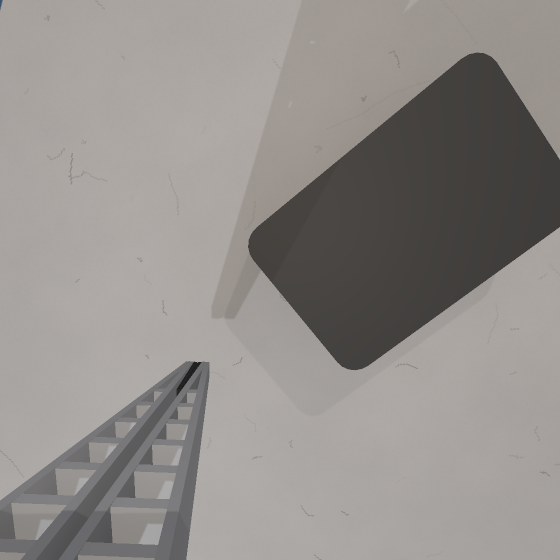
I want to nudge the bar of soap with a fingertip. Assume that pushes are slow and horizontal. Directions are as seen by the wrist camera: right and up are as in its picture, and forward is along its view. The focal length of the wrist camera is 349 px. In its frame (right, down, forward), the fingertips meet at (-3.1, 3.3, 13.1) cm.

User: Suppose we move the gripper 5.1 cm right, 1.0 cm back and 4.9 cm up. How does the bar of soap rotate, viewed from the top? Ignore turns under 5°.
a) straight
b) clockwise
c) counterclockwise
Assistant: b
